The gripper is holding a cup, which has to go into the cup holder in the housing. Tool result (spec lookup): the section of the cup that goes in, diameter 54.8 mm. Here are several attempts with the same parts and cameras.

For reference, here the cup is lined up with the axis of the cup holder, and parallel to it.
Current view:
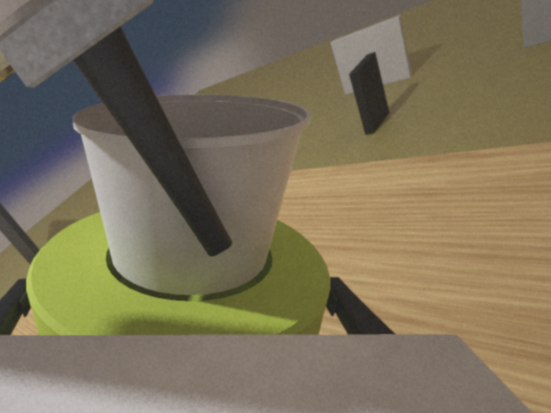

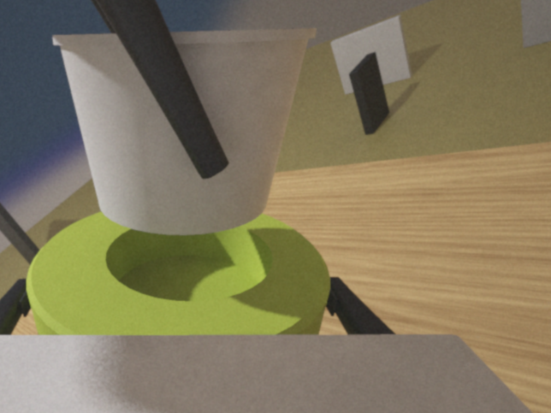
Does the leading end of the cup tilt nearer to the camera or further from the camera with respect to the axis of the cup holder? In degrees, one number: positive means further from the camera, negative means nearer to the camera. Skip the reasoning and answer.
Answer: 0
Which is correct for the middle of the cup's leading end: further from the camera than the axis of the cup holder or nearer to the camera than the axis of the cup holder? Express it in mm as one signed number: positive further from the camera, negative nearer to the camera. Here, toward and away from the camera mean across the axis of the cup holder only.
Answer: -0.2

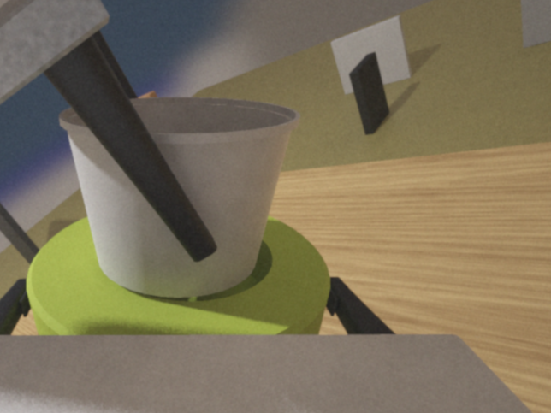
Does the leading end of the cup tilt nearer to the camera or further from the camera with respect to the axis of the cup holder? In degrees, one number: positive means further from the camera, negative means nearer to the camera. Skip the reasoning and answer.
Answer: -2
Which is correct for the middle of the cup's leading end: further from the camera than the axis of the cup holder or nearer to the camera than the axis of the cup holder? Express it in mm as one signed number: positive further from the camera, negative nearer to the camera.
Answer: -2.9

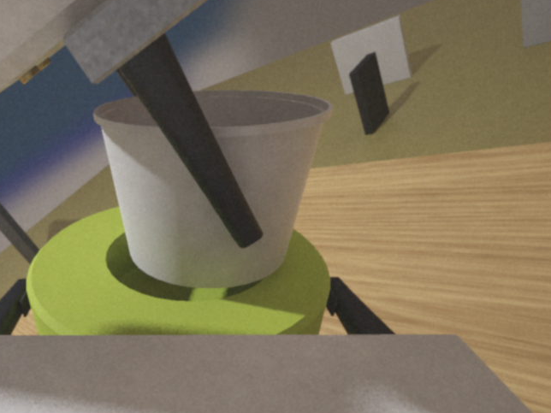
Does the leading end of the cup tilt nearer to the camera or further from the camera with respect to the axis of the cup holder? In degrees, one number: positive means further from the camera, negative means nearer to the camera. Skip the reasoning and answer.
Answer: -1
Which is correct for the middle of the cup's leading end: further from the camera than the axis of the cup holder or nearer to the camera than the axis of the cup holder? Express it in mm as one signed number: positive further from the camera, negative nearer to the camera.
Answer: 1.1

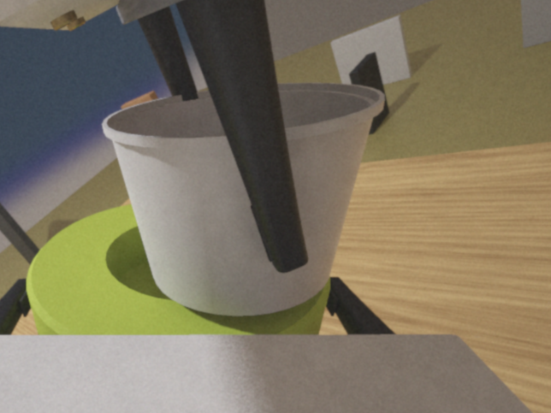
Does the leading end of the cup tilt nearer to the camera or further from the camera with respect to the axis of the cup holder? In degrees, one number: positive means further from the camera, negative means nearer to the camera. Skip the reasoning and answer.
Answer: 0
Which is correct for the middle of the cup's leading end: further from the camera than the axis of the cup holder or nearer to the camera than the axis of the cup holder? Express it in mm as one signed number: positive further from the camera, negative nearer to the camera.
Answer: -13.4

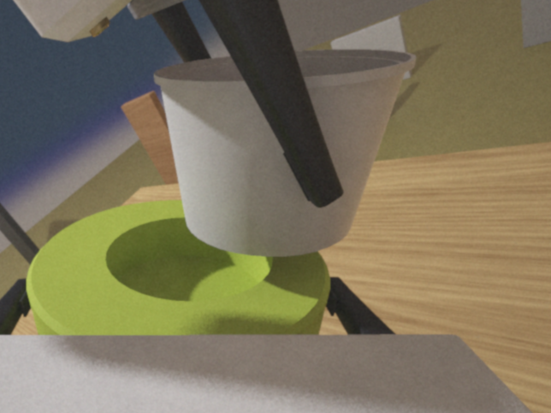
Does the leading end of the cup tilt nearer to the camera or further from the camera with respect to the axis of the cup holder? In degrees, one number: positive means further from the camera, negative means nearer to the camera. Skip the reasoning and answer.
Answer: 1
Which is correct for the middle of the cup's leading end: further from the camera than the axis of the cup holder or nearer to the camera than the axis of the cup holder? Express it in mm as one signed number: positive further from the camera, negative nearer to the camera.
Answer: 5.9

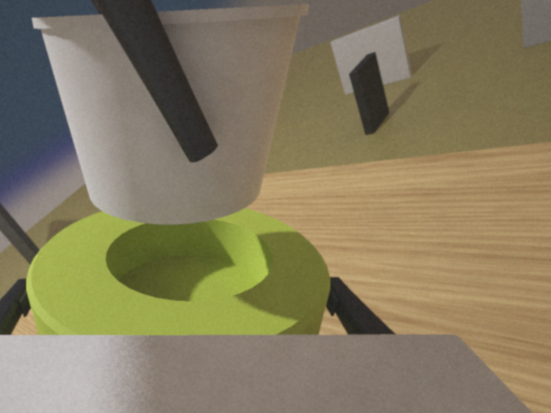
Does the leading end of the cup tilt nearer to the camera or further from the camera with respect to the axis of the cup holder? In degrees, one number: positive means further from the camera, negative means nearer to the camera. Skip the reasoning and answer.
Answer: 2
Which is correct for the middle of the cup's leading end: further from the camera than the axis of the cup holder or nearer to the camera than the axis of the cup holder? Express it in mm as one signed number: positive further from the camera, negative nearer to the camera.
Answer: -1.0

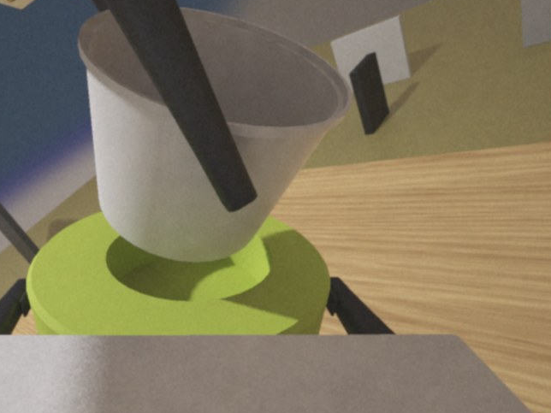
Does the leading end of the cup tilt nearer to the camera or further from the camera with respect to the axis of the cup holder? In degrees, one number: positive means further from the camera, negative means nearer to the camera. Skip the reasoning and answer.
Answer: 17
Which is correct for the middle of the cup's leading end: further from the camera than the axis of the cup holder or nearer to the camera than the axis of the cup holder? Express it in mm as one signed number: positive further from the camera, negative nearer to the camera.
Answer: 2.0
